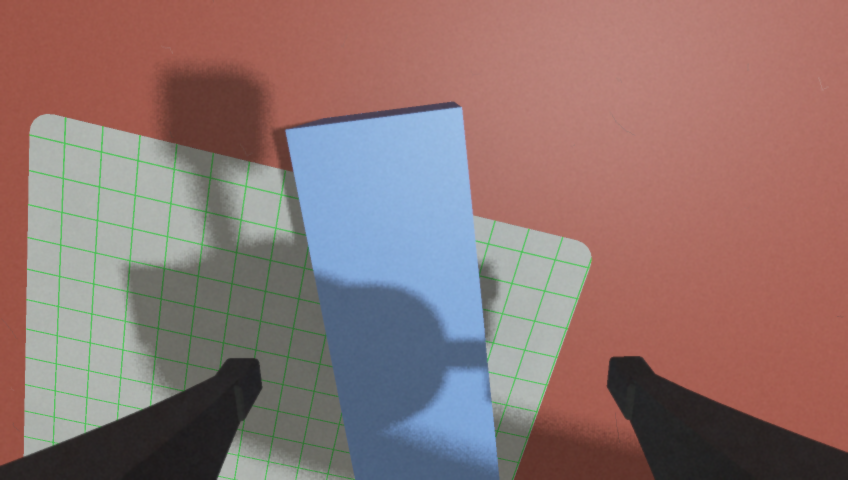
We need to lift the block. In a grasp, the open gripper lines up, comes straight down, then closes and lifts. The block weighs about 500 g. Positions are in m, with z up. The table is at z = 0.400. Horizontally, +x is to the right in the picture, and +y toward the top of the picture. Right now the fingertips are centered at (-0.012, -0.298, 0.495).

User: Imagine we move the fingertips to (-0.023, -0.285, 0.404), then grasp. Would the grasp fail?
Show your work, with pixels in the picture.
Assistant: Open fingertips: (295, 246) and (521, 244)
Their height above the table: 0.004 m
Way in: clear.
The fingers overlap it by 0.058 m from their tips.
Width at the pads: 0.059 m
Once gripped, the pads press on it about 5° from head-on.
Weight: about 500 g
Center of mass: (407, 292), 0.013 m horizontally from the middle of where it's gripped
The pads can hold that.
Answer: No

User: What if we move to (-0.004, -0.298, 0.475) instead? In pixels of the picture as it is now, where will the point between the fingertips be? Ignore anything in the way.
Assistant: (454, 342)

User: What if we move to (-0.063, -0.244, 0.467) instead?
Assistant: (279, 183)
